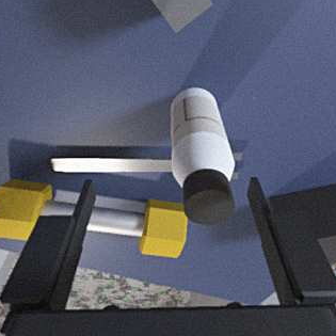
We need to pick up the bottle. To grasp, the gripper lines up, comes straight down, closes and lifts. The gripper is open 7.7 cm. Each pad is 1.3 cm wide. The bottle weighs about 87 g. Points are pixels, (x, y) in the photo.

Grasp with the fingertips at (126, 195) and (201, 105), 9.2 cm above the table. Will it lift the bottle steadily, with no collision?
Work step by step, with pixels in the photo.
Way in: clear.
Between the pads: nothing. They close 1.3 cm to the side of it.
Answer: No.
